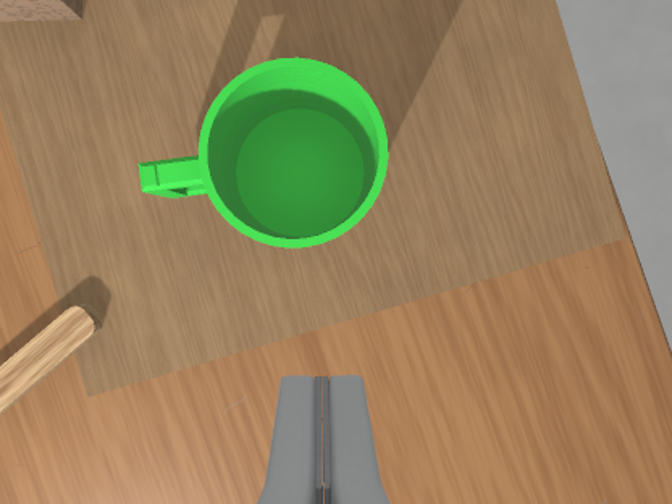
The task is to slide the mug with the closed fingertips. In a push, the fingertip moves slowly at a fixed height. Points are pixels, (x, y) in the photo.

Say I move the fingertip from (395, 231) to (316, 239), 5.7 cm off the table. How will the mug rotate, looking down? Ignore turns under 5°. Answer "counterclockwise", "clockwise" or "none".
clockwise
